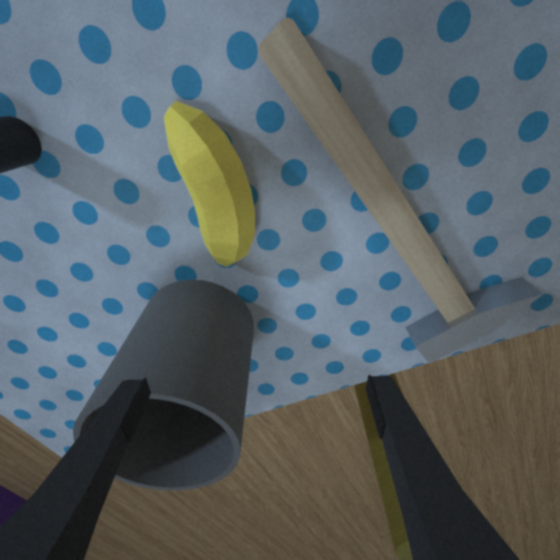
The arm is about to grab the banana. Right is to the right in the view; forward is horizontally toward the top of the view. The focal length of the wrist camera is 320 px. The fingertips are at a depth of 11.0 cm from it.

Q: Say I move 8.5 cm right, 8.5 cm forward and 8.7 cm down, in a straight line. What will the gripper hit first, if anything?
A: Nothing

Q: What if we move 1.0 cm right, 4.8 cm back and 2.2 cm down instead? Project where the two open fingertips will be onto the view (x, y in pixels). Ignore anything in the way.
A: (206, 418) and (362, 416)

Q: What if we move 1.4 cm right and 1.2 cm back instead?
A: (195, 407) and (401, 404)
